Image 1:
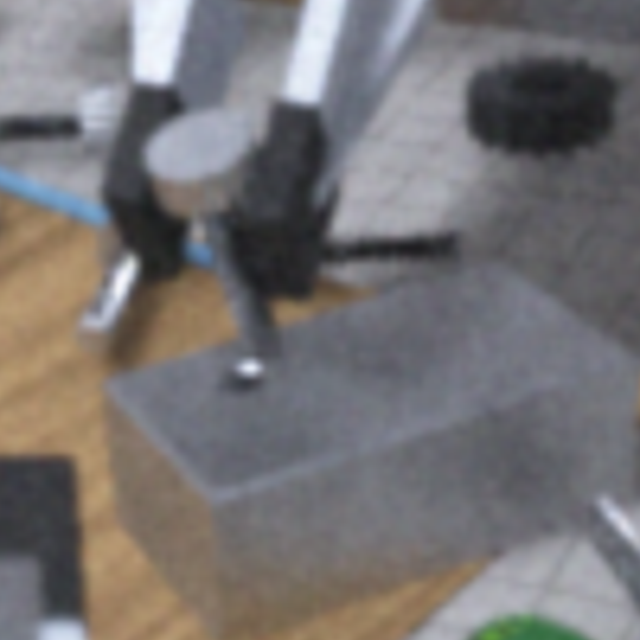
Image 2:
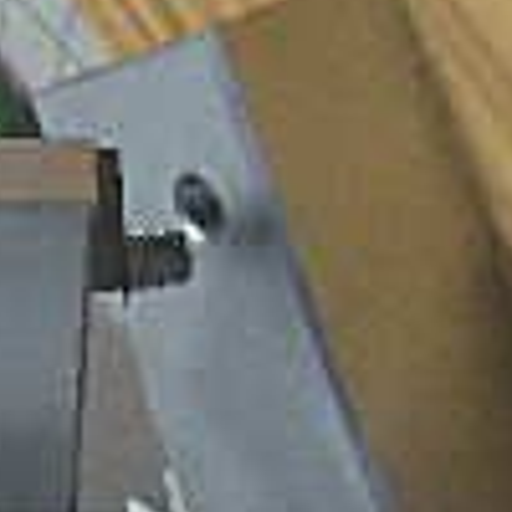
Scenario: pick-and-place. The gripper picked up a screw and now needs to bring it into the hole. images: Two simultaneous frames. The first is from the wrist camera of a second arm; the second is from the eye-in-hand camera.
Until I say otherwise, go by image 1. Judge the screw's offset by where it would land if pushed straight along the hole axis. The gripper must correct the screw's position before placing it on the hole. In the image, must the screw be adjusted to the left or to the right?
To the left

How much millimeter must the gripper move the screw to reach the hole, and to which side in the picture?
3 mm to the left

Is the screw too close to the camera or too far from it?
Too far

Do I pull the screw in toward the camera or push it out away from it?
Pull it in toward the camera, 1 mm.

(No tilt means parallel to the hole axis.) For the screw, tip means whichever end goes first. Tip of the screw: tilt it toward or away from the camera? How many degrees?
Toward, 12°

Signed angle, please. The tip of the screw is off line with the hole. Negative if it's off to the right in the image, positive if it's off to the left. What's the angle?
-11°
